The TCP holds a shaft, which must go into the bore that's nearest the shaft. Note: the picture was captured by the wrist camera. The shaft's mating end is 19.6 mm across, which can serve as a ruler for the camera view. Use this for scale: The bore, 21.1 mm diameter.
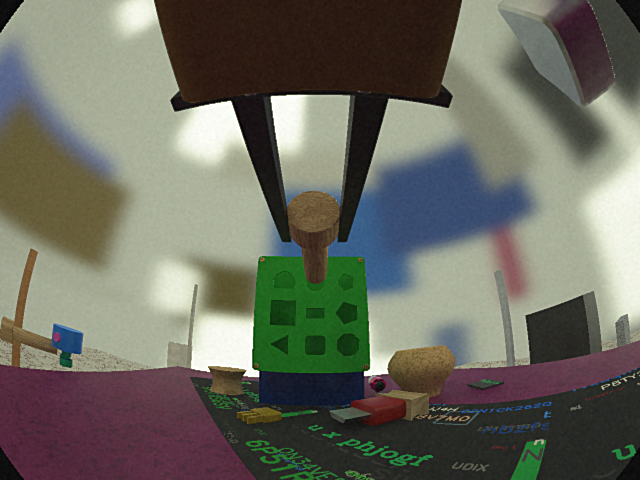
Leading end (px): (315, 273)
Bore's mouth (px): (315, 282)
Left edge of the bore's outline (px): (306, 282)
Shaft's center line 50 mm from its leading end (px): (314, 246)
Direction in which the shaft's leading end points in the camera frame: [0.00, 0.52, 0.86]
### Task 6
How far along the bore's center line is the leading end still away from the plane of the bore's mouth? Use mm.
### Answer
Unclear from this far: probably 56 to 85 mm. A closer look would settle it.
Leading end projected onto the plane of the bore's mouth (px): (315, 290)
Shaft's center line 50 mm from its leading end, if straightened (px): (315, 252)
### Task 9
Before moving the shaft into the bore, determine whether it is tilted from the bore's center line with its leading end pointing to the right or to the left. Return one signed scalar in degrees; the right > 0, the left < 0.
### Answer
1
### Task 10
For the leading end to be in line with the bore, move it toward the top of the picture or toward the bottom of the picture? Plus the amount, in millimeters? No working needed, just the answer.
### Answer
Up, 9.7 mm
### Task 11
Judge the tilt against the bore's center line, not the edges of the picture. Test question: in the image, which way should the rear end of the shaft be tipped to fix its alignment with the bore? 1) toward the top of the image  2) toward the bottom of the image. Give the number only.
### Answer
2
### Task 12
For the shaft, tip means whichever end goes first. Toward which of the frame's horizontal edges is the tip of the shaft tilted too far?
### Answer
Toward the bottom edge
